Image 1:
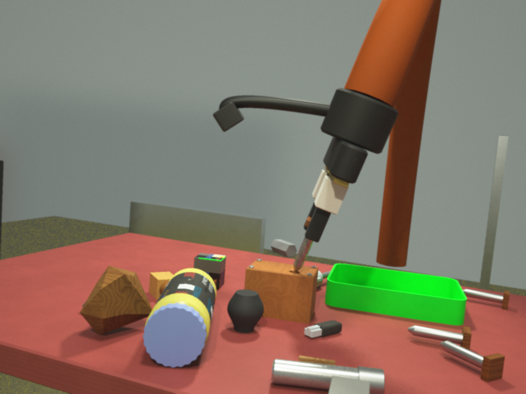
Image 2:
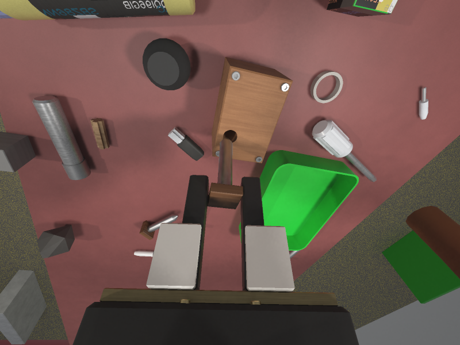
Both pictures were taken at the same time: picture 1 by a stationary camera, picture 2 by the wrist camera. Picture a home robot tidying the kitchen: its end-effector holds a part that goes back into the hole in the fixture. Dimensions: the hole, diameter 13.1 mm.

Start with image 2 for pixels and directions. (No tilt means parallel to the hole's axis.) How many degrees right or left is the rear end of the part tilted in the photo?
8.1° left.
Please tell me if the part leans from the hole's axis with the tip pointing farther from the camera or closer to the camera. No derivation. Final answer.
Closer
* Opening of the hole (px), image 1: [294, 271]
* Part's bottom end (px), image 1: [295, 270]
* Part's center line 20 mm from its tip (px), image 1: [301, 255]
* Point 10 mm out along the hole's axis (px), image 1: [295, 263]
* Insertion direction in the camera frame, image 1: [-0.08, 0.99, 0.10]
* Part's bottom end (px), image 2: [226, 138]
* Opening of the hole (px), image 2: [230, 136]
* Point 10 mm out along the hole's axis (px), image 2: [231, 141]
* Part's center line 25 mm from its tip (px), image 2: [225, 159]
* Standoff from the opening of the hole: 0.2 cm
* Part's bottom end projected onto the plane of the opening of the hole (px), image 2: [226, 137]
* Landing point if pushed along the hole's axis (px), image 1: [295, 272]
